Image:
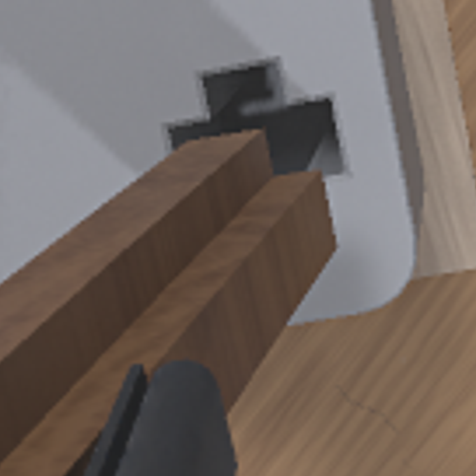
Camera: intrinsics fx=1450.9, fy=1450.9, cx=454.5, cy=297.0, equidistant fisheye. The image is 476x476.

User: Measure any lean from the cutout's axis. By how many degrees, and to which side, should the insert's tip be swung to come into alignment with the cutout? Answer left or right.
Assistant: 5.9 degrees, left
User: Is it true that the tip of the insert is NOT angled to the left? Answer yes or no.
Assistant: yes
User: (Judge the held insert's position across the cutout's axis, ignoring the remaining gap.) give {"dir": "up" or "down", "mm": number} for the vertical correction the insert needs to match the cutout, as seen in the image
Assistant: {"dir": "up", "mm": 6}
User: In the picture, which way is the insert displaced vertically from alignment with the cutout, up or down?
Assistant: Down
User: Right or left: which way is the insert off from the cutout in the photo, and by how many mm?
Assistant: Right, 1 mm
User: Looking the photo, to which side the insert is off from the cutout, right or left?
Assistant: Right
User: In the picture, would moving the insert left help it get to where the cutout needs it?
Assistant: Yes
